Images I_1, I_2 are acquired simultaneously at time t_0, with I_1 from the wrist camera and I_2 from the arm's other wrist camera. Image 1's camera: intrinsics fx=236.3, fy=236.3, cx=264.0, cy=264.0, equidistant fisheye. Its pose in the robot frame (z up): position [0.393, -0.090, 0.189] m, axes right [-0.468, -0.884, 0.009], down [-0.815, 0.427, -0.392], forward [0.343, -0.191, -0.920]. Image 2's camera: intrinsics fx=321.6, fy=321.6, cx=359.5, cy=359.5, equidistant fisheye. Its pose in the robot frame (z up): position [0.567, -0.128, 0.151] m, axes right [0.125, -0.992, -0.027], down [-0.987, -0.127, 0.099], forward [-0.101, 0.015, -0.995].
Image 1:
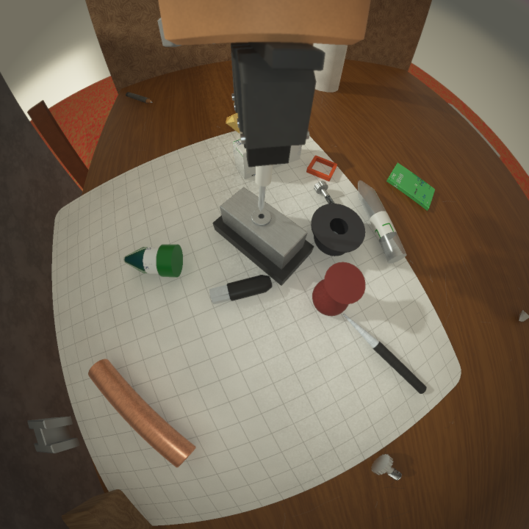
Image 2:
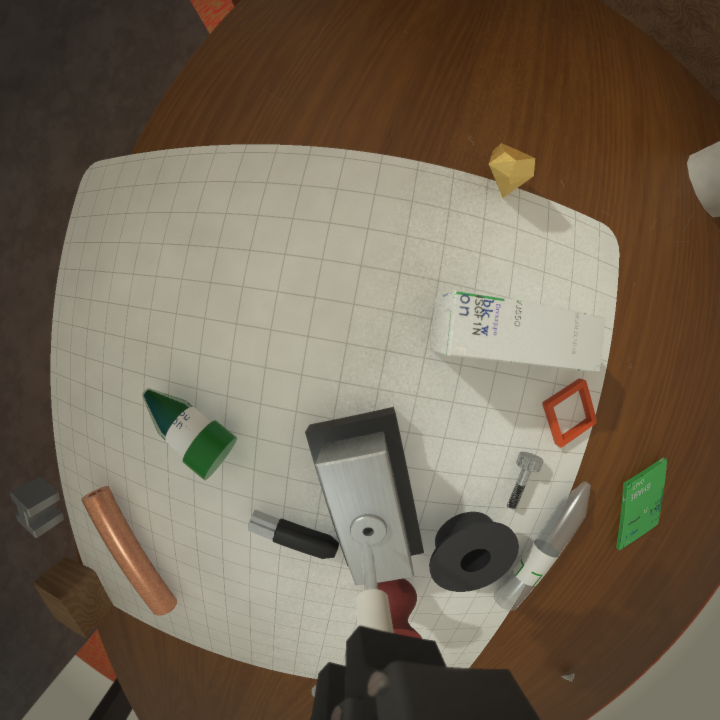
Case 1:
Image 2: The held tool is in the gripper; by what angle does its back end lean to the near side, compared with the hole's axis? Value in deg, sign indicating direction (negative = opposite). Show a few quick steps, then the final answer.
Leading end at (366, 542)
30 mm back along its center line: (371, 595)
If it were straight, that would be at (365, 595)
The difference has a component of 0.2 px to the near side
At about 1.94 px/mm, that's 0.2 / 1.94 = 0.1 mm
Its back end leans asin(0.1 / 30) = 0° that way
Answer: 0
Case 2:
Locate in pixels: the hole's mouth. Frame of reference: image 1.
(261, 216)
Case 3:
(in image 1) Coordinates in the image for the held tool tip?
(260, 211)
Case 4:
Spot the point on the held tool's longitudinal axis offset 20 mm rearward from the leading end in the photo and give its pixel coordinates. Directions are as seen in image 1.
(262, 193)
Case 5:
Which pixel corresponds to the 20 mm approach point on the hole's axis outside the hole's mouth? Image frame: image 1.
(261, 199)
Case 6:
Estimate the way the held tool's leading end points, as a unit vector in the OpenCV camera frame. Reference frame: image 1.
[-0.06, 0.43, 0.90]
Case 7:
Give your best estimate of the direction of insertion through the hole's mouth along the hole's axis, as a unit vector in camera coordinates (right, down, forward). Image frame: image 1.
[-0.01, 0.39, 0.92]
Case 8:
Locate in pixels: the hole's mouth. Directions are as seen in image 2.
(368, 531)
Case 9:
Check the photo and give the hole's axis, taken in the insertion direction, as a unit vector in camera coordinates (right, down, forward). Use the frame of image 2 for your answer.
[0.03, -0.10, 0.99]
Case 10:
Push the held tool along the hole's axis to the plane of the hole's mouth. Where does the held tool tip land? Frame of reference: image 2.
(366, 532)
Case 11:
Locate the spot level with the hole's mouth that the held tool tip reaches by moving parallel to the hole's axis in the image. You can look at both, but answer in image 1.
(260, 216)
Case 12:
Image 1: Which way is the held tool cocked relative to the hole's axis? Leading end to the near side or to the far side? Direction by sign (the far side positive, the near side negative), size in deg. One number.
-2
